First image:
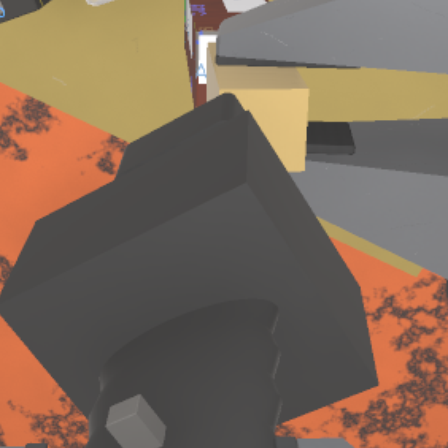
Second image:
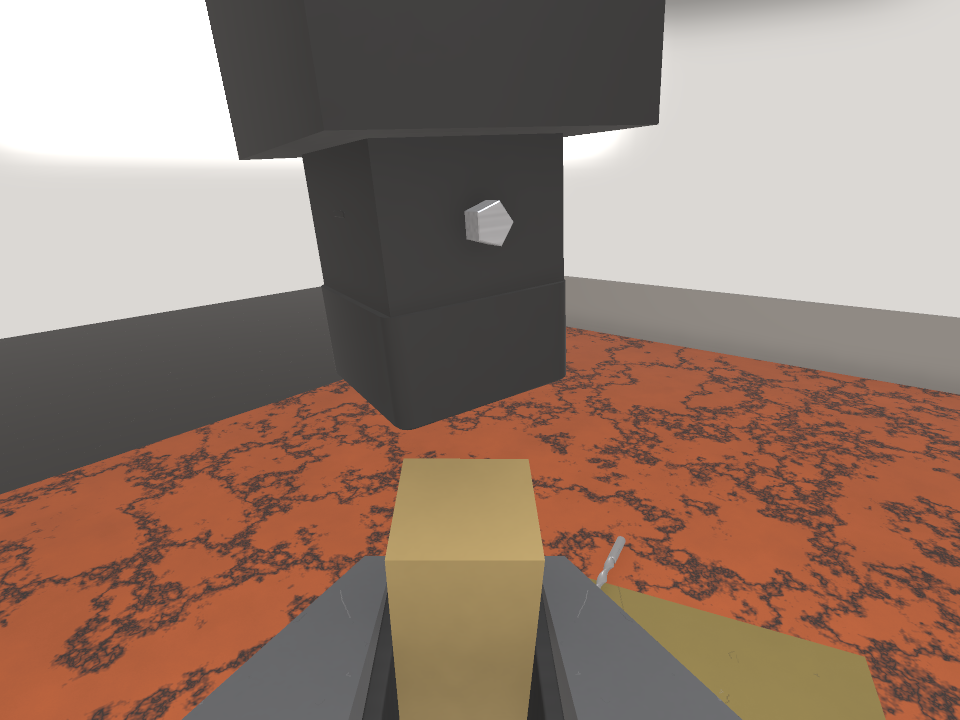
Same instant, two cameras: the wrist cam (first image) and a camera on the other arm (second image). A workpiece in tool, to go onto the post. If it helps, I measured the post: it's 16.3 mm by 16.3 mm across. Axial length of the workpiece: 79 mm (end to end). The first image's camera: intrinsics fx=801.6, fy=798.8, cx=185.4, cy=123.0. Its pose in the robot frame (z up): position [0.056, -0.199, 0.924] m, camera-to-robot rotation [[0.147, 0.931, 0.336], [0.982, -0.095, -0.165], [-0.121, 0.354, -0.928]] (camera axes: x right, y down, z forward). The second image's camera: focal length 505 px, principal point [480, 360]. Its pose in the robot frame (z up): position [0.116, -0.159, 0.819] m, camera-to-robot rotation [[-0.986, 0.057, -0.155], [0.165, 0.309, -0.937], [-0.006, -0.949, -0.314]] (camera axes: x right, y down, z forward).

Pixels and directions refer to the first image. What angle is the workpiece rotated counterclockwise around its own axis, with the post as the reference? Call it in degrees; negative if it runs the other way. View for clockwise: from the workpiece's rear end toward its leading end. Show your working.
Across its leading end, its midline runs from [155, 195] to [264, 140]
Matched to the post, that would run from [145, 166] to [272, 170]
So it's rolled about 32° counterclockwise
Answer: 32
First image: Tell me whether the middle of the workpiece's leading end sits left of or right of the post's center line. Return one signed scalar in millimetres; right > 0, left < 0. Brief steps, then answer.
Leading end at [208, 168], post at [262, 131]
Gap along the axis ≈ 11.2 mm
Pushed straight on, it lands at [204, 145]
Its miss has a component of 59.7 px left
Scale that way ≈ 5.4 px/mm
Offset = 59.7 / 5.4 = 11.1 mm
Answer: -11.1
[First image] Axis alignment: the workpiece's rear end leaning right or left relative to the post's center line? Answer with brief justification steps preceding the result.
Leading end at [208, 168]
50 mm back along its center line: [183, 366]
If it were straight, that would be at [237, 338]
The difference has a component of 60.0 px left
At about 8.67 px/mm, that's 60.0 / 8.67 = 6.9 mm
Its rear end leans asin(6.9 / 50) = 8° that way, so its leading end points right
Answer: left
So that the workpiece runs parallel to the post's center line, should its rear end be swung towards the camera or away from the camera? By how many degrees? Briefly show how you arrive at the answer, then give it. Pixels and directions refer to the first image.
Leading end at [208, 168]
50 mm back along its center line: [183, 366]
If it were straight, that would be at [237, 338]
The difference has a component of 17.5 px away from the camera
At about 7.37 px/mm, that's 17.5 / 7.37 = 2.4 mm
Its rear end leans asin(2.4 / 50) = 3° that way, so its leading end points towards the camera
Answer: 3 degrees towards
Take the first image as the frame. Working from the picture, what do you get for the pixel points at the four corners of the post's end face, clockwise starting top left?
[219, 89], [309, 88], [304, 171], [218, 172]
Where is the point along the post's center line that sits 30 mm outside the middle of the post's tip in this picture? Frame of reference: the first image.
[288, 199]
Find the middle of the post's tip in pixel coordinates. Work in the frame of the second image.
[465, 503]
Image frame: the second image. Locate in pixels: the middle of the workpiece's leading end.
[445, 374]
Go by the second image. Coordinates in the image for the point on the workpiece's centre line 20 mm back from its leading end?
[430, 207]
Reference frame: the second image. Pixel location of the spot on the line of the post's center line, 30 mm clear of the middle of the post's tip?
[468, 247]
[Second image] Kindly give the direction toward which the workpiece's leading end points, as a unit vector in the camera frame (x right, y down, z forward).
[0.06, 0.93, 0.35]
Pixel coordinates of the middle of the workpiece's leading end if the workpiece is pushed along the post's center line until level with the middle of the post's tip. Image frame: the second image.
[446, 446]
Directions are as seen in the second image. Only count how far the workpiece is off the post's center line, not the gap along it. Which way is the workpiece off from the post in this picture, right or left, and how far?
Left, 2.4 mm
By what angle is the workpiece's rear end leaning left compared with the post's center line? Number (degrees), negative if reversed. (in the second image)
5
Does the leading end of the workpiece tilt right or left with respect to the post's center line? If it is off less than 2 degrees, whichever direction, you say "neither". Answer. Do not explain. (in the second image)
right
